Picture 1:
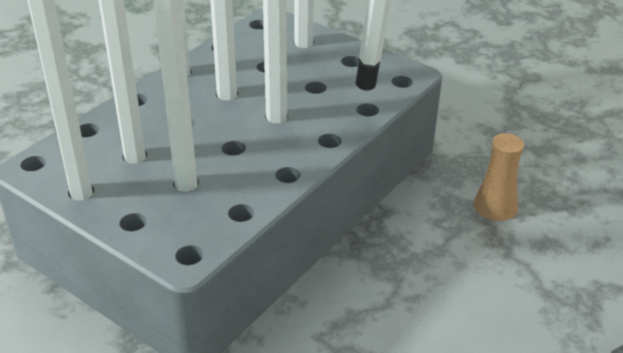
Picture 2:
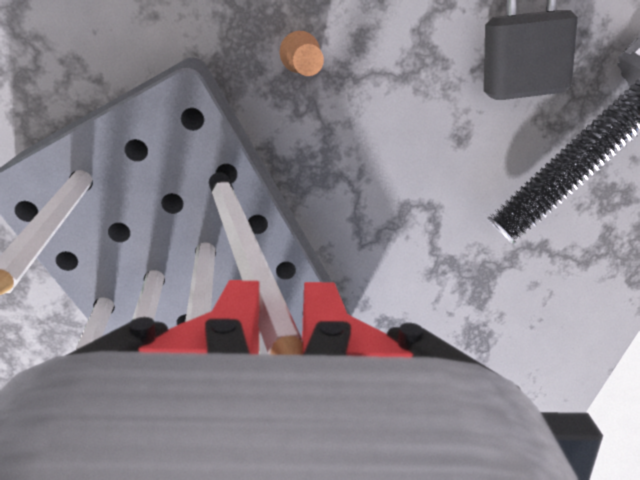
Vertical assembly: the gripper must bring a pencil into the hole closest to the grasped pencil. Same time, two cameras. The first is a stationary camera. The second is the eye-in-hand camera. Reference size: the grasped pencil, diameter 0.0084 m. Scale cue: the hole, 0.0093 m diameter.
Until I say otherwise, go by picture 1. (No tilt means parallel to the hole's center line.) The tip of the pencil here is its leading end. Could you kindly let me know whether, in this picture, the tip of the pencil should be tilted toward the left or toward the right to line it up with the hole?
The tip should be tilted toward the right.

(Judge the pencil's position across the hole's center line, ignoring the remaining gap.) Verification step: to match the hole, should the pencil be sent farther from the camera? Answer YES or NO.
NO

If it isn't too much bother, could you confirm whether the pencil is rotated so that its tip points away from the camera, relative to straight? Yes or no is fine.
Yes

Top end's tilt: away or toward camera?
toward

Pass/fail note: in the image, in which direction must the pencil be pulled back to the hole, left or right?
Right

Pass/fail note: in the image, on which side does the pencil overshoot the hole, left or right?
Left

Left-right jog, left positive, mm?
-1.5 mm
